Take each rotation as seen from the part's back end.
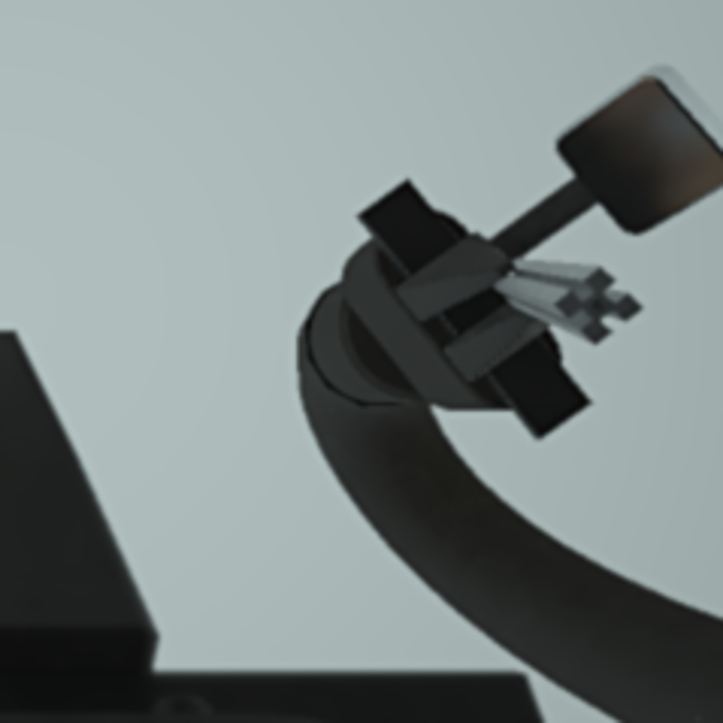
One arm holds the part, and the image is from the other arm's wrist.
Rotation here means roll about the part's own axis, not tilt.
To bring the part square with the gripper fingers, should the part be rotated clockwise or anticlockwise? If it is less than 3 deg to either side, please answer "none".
anticlockwise
